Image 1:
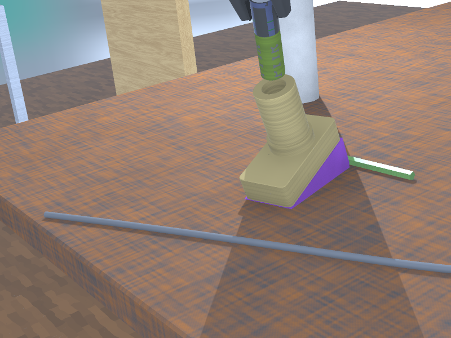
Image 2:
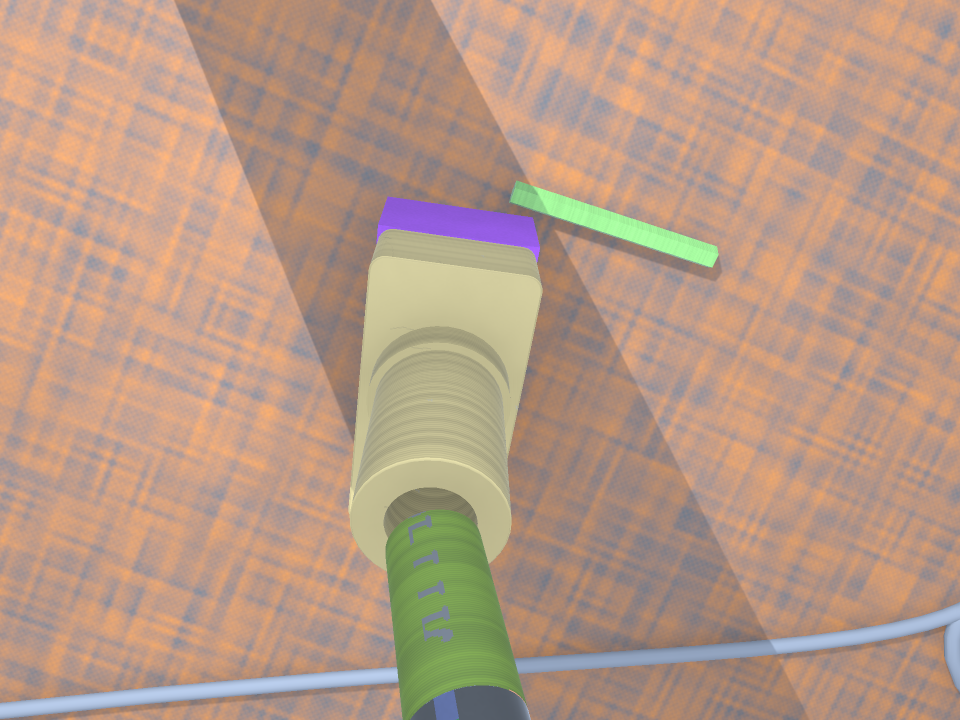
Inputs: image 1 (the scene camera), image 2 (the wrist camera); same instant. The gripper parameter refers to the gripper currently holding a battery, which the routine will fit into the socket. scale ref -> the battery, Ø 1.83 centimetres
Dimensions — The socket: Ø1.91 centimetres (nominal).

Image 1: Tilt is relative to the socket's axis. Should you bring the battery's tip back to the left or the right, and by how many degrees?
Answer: The right, 8°
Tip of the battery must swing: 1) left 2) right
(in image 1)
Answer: 2
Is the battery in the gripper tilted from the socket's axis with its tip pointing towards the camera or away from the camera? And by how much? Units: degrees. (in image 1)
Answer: 6 deg away
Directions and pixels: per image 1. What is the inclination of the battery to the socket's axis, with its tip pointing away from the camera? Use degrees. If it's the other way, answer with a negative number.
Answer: 6
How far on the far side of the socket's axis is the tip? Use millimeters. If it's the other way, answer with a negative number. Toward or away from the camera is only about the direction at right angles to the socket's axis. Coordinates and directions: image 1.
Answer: 2.2
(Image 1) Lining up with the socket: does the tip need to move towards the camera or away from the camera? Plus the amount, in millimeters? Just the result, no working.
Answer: 2.2 mm towards
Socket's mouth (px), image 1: (273, 86)
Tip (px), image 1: (273, 73)
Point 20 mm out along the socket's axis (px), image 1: (266, 64)
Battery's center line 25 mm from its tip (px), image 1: (269, 45)
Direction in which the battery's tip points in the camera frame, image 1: [0.16, 0.72, 0.67]
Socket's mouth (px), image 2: (430, 524)
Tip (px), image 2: (433, 545)
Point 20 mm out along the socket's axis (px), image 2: (425, 600)
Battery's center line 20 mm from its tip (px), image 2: (449, 629)
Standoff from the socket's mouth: 9.6 mm
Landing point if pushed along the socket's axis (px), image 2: (435, 512)
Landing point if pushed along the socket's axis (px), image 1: (276, 84)
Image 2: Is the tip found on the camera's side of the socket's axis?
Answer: Yes
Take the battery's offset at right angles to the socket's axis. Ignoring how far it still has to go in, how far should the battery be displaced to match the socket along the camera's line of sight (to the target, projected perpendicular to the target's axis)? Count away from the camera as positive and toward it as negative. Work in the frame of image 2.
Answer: +3.3 mm
